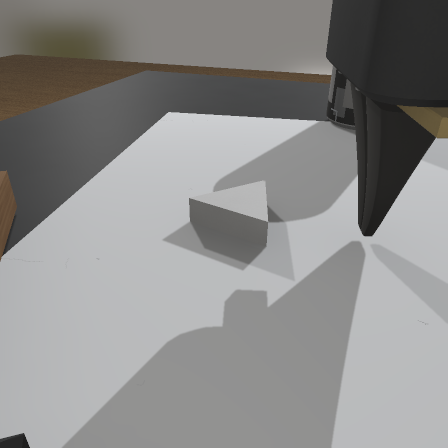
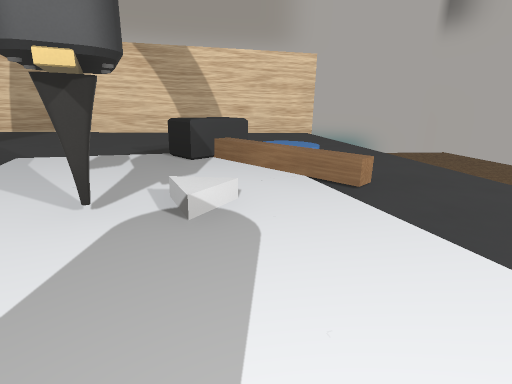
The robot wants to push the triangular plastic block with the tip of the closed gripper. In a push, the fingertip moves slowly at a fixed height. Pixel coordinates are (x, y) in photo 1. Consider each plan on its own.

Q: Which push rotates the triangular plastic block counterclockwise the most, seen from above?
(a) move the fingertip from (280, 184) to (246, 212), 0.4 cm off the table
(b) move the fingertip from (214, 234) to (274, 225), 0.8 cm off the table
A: (b)

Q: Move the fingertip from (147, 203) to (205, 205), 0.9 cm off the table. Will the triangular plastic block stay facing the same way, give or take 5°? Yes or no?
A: Yes

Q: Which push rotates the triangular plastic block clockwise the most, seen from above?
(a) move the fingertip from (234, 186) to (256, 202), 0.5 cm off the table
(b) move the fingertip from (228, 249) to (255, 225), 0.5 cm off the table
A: (a)
